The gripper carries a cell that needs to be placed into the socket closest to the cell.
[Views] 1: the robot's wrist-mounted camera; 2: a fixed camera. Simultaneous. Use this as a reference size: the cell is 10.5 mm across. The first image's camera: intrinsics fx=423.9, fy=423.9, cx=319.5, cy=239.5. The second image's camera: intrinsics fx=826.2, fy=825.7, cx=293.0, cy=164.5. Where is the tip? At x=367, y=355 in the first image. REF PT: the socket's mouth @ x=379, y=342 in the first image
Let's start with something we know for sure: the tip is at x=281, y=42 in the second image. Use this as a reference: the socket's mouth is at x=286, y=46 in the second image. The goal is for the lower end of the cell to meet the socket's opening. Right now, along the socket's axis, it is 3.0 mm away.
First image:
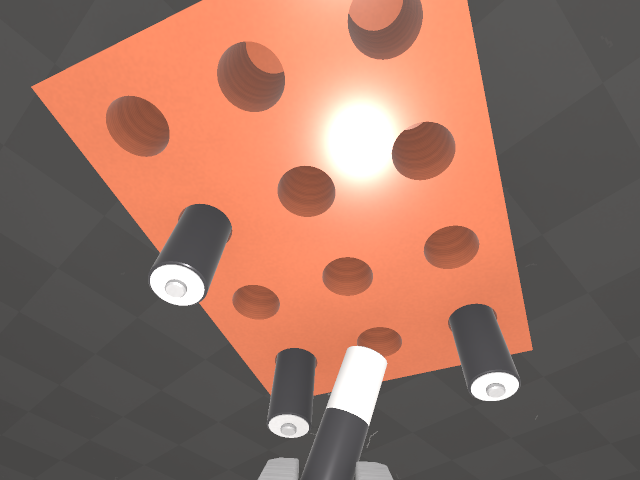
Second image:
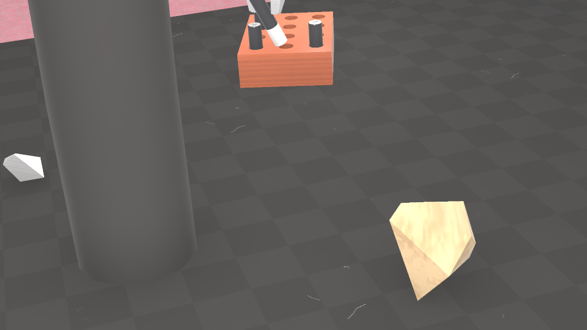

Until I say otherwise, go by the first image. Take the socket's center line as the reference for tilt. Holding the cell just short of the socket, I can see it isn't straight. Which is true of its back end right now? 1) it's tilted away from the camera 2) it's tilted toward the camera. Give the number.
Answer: 1
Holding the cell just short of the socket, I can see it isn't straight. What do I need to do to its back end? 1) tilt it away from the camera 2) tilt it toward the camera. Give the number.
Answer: 2
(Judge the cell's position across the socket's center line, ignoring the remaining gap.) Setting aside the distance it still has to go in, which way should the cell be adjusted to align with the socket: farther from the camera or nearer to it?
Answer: Nearer
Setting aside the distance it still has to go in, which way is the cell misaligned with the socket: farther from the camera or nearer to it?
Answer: Farther
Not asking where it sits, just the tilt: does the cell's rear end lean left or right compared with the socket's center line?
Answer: Left
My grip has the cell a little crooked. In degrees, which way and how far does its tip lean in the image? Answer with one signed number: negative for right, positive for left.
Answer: -20°
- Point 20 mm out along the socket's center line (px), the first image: x=385, y=415
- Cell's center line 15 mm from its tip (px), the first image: x=348, y=414
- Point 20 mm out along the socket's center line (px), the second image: x=284, y=21
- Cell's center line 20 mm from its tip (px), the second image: x=269, y=21
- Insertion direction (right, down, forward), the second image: [0.06, 0.88, 0.47]
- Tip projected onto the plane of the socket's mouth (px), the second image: x=281, y=46
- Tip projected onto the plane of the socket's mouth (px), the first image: x=366, y=346
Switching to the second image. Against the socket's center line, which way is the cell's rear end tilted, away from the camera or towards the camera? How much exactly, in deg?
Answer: 6° towards
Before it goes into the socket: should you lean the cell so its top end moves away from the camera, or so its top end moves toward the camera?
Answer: away
